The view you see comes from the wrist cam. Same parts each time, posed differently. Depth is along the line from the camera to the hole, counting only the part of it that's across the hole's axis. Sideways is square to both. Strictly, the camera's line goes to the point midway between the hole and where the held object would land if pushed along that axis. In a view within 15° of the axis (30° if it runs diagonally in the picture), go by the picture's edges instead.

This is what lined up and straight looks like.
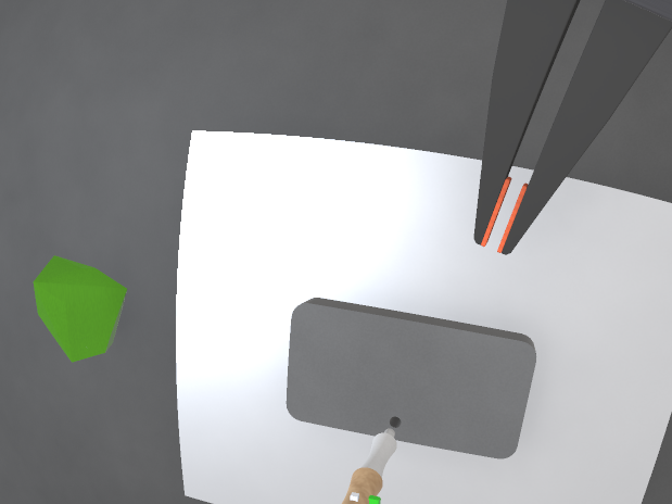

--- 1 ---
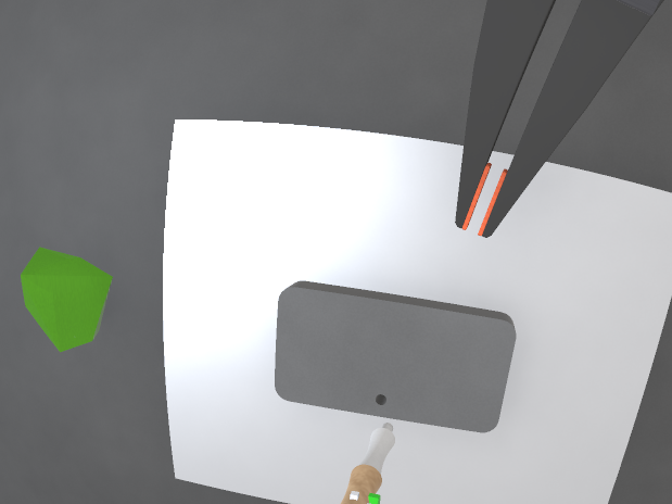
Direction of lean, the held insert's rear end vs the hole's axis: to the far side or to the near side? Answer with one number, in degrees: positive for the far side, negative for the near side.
-0.2

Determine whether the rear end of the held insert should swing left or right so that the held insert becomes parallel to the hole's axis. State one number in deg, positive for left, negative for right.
-2.6

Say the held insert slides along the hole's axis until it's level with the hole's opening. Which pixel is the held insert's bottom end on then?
(395, 404)

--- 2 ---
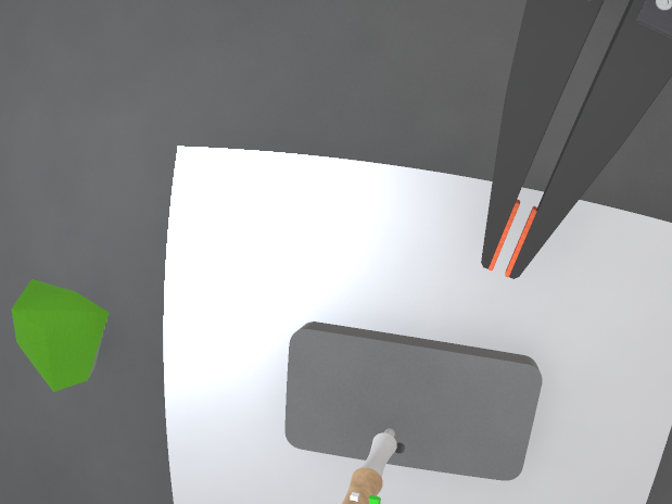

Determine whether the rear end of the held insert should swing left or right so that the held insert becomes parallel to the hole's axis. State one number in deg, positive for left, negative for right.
-4.0

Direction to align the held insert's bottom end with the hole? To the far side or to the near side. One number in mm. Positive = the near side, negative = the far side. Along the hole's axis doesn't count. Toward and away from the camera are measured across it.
-6.2

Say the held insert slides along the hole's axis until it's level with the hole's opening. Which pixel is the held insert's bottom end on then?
(391, 429)

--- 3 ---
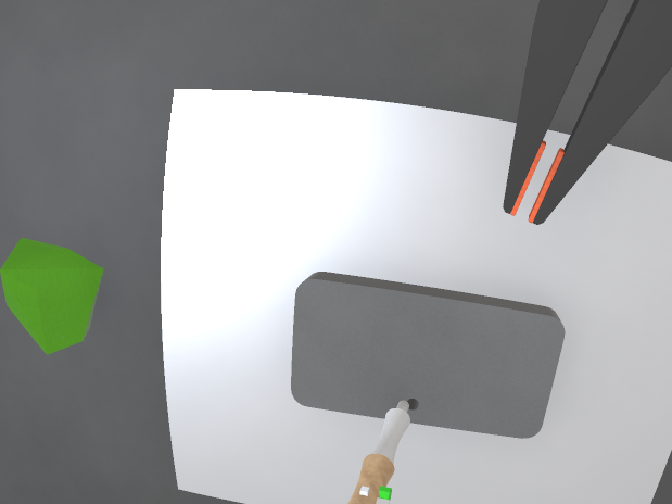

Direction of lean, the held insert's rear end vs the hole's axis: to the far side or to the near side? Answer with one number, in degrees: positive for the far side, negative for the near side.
6.4

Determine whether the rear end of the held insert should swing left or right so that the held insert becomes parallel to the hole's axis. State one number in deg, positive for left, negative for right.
-5.5

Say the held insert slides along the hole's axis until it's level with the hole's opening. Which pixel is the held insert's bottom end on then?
(404, 403)

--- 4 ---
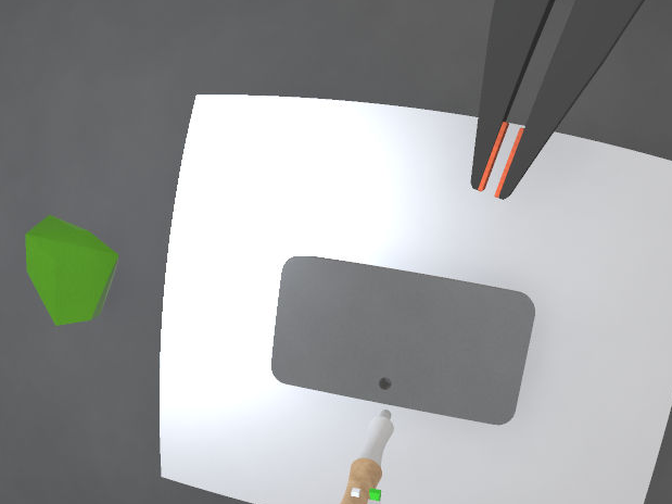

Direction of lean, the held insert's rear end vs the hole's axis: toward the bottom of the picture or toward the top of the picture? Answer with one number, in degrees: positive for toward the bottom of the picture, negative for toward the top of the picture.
12.4

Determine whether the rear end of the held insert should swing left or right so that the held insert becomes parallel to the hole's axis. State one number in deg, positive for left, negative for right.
1.2

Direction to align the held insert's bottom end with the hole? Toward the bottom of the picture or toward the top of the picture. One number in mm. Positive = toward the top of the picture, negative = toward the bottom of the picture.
10.4

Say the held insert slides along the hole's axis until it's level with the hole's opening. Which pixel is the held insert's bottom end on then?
(387, 412)

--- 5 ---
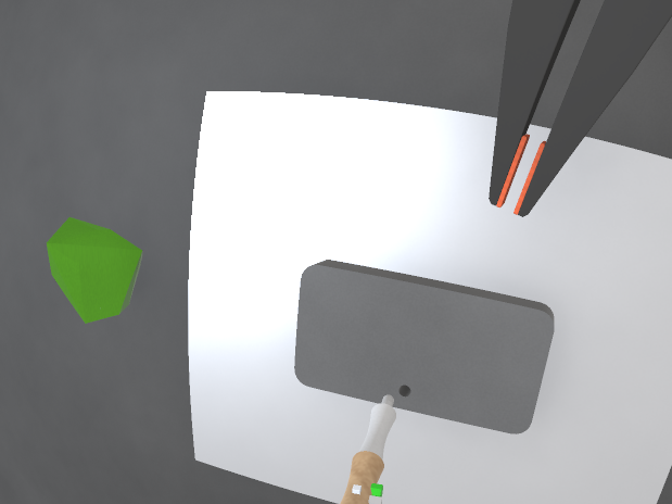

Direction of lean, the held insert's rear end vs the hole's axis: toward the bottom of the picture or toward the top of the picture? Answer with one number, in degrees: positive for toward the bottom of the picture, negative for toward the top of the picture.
9.3

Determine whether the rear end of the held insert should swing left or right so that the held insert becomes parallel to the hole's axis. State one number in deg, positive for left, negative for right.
5.2

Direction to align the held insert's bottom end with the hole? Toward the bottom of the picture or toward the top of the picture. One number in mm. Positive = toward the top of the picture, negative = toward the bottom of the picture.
-0.2

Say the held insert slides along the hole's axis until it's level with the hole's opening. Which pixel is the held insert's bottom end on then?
(395, 390)

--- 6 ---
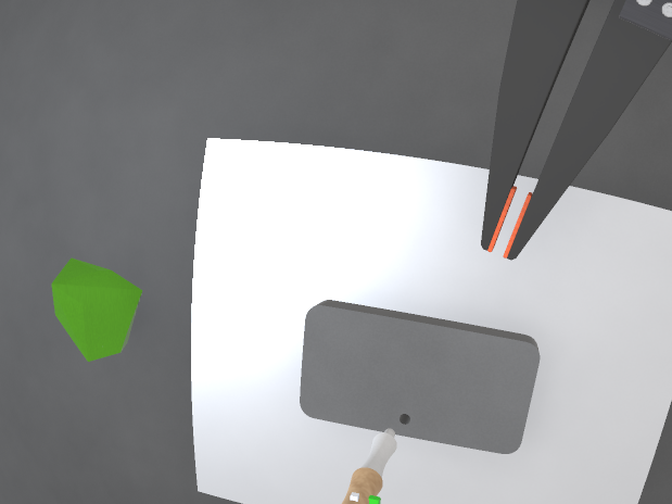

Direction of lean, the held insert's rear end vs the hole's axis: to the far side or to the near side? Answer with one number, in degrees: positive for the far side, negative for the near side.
0.0

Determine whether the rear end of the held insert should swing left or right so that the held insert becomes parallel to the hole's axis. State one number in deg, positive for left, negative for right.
0.0

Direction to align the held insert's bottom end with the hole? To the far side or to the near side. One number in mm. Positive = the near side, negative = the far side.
-1.5

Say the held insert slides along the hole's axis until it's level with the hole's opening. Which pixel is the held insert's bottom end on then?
(399, 412)

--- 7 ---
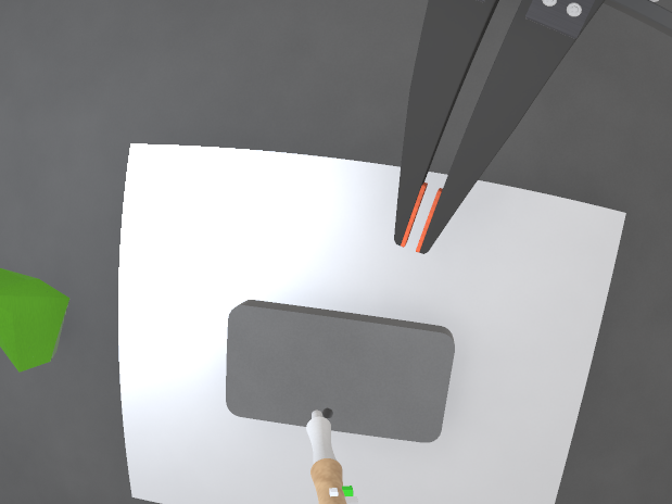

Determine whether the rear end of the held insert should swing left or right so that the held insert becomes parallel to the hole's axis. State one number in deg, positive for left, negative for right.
16.1

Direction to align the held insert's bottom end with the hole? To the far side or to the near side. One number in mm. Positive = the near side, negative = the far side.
-9.3

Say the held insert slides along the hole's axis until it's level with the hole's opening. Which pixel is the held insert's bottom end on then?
(328, 389)
